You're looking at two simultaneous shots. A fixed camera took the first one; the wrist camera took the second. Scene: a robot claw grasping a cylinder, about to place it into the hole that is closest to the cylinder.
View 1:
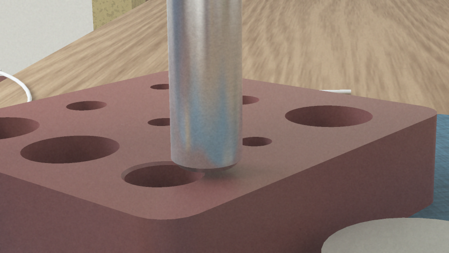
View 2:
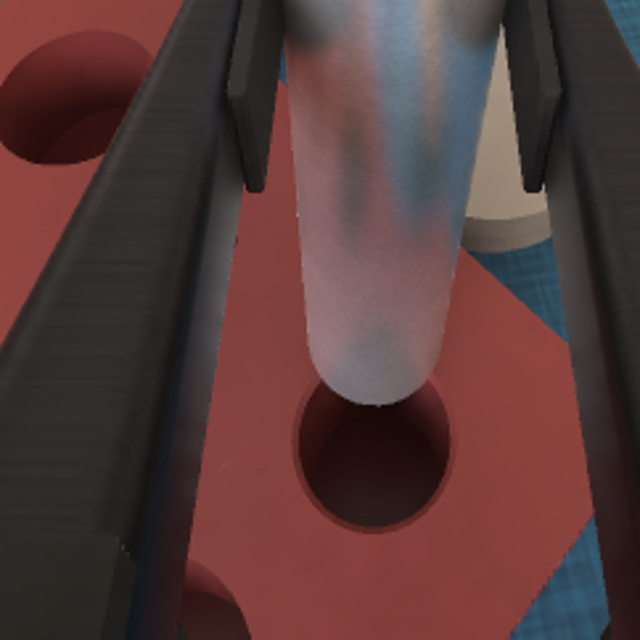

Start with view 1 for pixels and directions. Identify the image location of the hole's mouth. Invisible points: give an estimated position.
(163, 173)
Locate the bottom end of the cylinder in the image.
(206, 162)
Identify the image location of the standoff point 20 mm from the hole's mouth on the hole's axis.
(160, 110)
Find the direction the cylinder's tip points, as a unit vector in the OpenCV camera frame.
[0.01, 0.96, 0.29]
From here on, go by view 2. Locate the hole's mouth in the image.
(374, 434)
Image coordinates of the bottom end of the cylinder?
(374, 336)
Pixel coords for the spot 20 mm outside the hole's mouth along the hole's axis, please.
(372, 390)
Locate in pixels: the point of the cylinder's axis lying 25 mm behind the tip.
(378, 268)
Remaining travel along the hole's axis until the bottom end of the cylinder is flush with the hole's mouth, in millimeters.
2.9 mm
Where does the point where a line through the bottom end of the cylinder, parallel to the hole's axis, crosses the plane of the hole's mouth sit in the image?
(375, 342)
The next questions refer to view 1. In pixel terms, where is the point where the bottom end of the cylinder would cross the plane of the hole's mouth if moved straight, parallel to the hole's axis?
(207, 171)
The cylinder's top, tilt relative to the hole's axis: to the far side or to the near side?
near side
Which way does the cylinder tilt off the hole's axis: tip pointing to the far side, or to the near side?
far side
